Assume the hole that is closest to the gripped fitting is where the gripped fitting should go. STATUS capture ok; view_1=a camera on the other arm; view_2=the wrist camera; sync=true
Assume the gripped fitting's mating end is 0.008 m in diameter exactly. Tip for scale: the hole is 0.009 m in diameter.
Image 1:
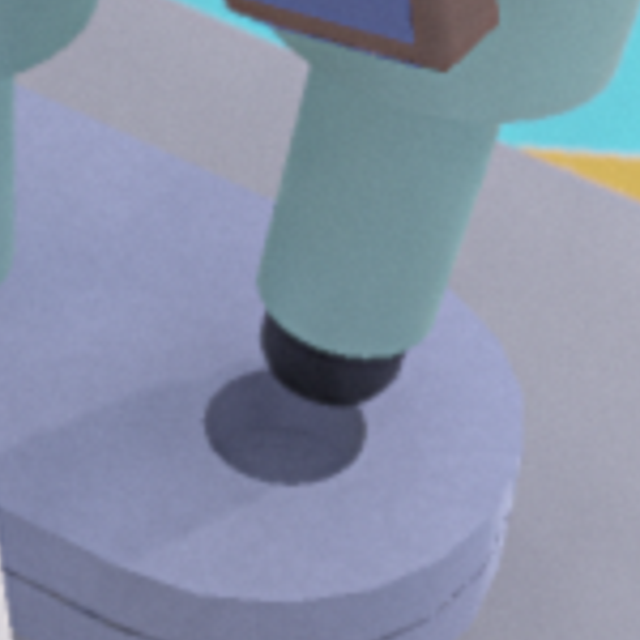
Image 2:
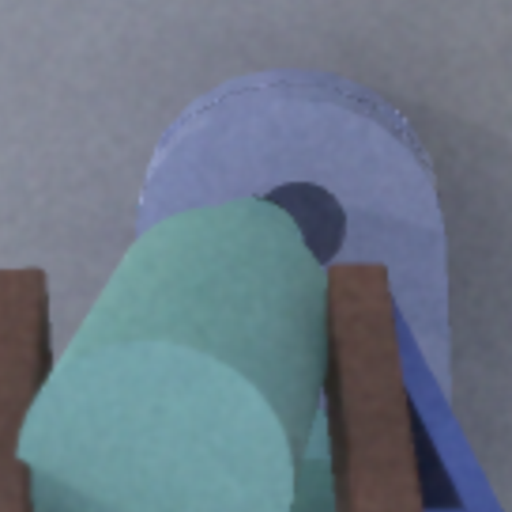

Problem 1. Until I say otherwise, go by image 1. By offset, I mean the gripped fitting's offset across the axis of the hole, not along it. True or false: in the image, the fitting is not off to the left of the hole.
True

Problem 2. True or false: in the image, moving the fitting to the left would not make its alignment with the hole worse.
True

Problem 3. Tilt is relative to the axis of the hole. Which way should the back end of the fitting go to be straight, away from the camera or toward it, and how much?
Toward the camera, 3 degrees.

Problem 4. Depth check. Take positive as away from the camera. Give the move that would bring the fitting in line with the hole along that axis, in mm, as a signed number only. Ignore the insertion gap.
-3

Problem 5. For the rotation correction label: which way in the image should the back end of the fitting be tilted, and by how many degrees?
Left, 7°
